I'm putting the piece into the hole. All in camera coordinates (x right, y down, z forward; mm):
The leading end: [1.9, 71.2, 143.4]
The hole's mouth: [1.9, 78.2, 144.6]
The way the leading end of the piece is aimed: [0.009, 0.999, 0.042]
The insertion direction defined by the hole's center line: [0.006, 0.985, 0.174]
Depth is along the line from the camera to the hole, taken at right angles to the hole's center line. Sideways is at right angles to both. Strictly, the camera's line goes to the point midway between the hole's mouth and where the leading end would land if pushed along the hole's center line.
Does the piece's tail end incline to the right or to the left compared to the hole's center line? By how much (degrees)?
Left, 0.2°

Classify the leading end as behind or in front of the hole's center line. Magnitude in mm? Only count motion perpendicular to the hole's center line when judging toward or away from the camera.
0.0 mm

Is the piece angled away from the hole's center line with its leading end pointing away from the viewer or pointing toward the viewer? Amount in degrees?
Toward, 7.6°
